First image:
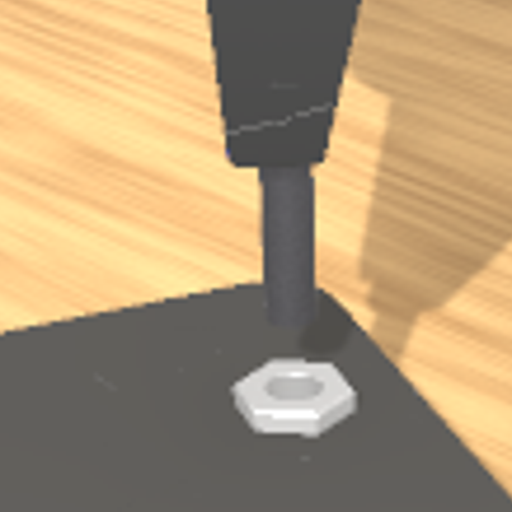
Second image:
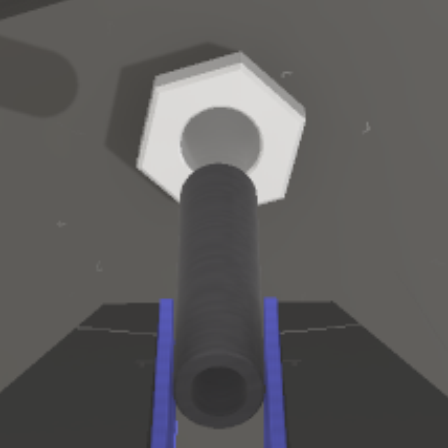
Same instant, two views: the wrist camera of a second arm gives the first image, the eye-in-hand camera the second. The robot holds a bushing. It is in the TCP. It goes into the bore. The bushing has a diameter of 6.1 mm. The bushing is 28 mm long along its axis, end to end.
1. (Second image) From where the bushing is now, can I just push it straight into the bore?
Yes. It's lined up and straight, so slide it straight in.
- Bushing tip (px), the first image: (290, 315)
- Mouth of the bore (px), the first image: (294, 386)
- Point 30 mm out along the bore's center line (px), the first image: (287, 155)
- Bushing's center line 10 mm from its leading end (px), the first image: (288, 238)
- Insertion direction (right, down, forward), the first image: [0.04, 0.82, 0.57]
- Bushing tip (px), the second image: (218, 198)
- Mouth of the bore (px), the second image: (220, 145)
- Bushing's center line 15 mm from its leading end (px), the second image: (218, 292)
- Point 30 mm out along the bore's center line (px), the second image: (221, 329)
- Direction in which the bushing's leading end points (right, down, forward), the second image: [0.02, -0.52, 0.85]
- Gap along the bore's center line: 10 mm
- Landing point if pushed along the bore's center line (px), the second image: (218, 147)
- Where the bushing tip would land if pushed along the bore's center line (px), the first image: (292, 385)
